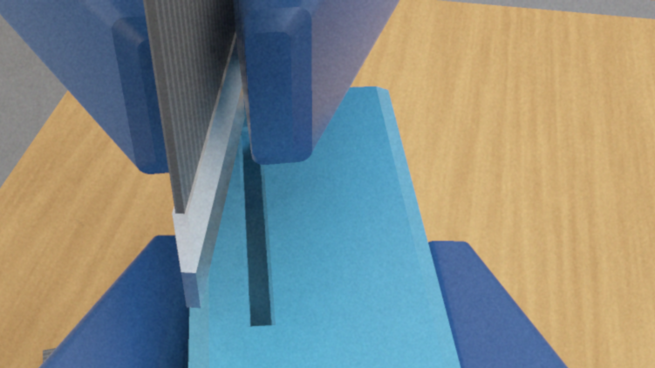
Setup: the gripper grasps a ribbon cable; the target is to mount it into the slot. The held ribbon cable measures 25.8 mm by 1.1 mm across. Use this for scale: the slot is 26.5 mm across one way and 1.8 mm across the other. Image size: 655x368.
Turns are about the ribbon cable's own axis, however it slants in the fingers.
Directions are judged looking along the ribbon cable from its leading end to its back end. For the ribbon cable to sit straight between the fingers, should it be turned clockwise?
yes
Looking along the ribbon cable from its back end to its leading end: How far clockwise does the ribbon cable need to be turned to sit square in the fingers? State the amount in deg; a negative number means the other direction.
-12.4
